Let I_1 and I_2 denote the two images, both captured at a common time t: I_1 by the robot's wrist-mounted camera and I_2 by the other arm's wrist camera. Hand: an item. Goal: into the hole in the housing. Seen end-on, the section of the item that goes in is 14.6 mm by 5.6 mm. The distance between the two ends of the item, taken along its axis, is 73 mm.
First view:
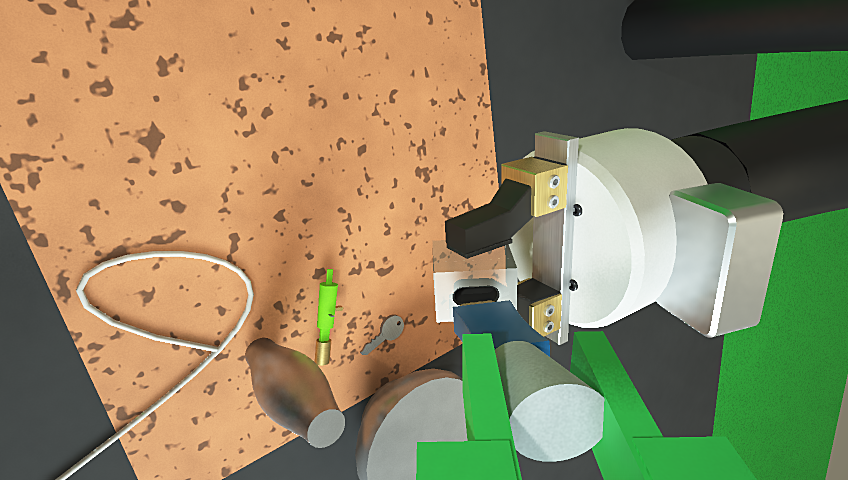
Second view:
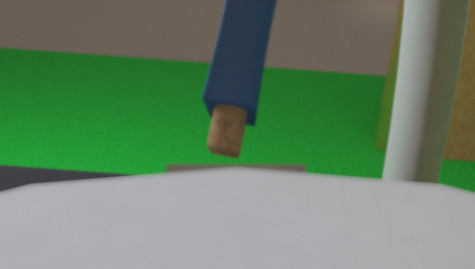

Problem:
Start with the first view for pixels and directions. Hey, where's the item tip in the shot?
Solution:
x=477, y=309
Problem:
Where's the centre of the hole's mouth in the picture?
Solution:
x=475, y=295
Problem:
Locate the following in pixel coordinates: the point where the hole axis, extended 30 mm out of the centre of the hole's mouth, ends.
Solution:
x=484, y=345
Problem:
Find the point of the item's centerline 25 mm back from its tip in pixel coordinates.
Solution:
x=497, y=336
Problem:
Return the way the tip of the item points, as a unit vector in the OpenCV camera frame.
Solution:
[-0.14, -0.20, 0.97]
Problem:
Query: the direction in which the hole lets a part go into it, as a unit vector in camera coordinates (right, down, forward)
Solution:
[0.00, -0.39, 0.92]
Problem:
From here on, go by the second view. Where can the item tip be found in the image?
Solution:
x=223, y=153
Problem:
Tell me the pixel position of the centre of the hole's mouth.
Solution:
x=236, y=182
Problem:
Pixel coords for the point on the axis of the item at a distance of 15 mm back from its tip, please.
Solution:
x=239, y=72
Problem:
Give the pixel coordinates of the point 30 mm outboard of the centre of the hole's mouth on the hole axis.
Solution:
x=236, y=30
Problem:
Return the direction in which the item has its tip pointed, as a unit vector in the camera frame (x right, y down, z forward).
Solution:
[-0.19, 0.97, -0.14]
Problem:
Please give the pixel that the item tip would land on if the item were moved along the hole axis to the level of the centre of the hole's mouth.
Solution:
x=223, y=183
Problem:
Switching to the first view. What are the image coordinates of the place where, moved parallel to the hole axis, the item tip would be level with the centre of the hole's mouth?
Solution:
x=475, y=301
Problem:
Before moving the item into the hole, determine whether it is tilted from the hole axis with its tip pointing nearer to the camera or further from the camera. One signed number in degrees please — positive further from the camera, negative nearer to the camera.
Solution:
10
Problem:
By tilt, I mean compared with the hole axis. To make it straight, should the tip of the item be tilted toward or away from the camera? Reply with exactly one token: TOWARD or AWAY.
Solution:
TOWARD
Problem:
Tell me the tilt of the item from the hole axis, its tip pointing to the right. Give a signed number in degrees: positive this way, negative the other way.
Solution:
-10
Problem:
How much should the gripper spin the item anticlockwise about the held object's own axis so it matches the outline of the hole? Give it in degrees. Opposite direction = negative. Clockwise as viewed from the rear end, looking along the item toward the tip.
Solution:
0
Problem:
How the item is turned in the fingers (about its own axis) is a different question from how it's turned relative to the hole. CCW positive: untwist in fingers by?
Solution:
-3°
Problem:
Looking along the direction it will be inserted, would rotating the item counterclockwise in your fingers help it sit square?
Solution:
No
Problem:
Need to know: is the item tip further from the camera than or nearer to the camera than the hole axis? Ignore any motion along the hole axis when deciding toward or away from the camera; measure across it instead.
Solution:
further
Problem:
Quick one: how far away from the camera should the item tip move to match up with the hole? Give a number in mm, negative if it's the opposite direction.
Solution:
-2.2
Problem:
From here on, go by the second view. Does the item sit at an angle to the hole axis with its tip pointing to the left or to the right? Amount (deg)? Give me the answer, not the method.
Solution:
11° left
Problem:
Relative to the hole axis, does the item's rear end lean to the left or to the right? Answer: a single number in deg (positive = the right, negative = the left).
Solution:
11
